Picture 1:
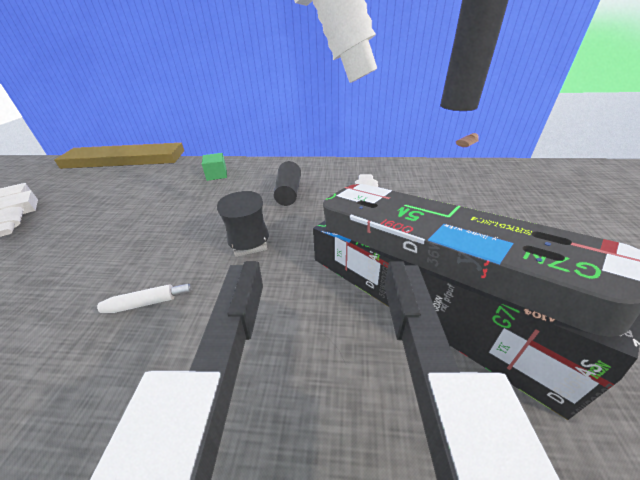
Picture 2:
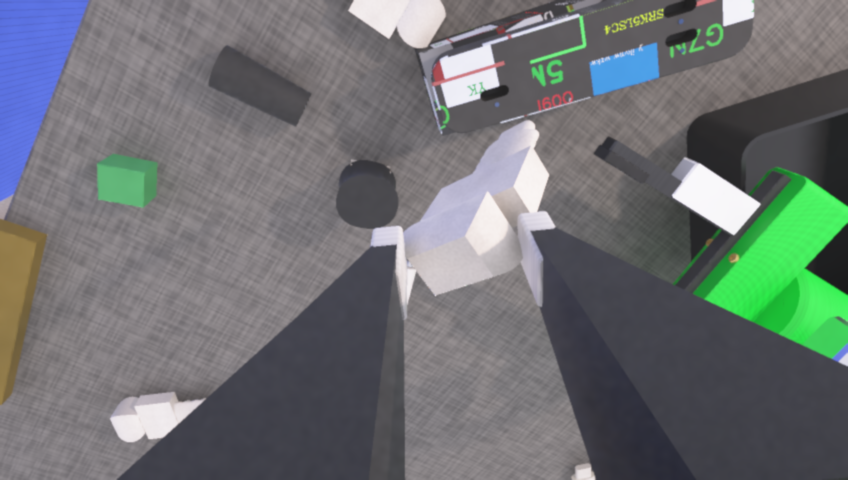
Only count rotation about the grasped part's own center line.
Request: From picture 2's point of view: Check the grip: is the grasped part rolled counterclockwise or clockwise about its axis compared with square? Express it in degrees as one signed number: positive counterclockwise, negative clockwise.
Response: +31

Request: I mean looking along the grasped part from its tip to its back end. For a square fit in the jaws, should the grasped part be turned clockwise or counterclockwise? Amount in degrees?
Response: counterclockwise, 31°
